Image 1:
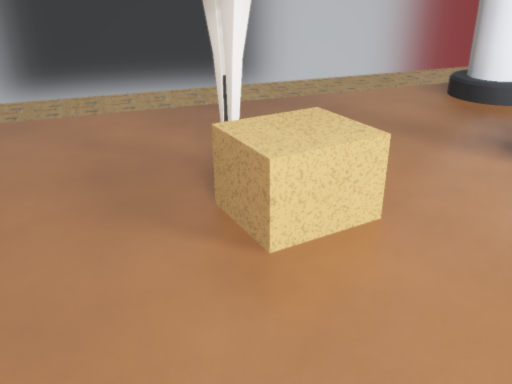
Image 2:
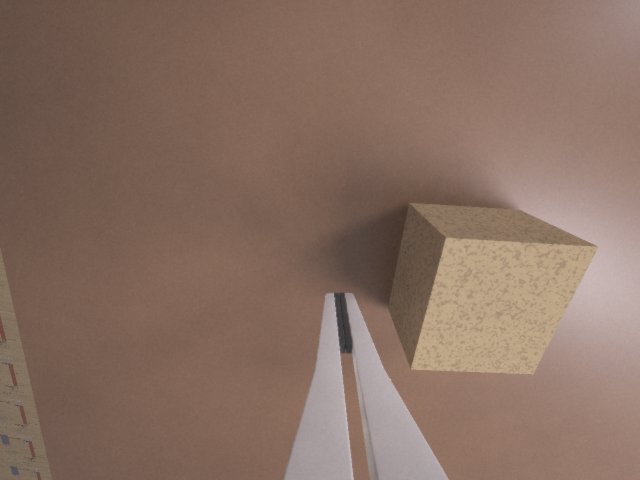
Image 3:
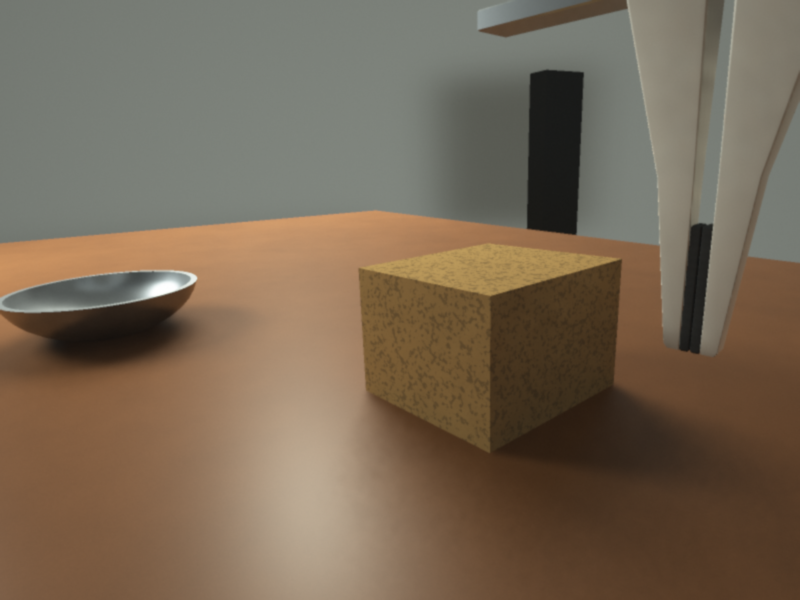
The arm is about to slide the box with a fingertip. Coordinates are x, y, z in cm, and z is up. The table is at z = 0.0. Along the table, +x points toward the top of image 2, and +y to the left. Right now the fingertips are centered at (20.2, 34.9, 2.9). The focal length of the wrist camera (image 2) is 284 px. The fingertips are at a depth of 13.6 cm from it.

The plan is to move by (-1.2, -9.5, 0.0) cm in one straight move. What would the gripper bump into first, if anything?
The box

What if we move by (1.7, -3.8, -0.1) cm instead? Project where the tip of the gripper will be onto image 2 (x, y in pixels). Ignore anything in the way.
(422, 263)
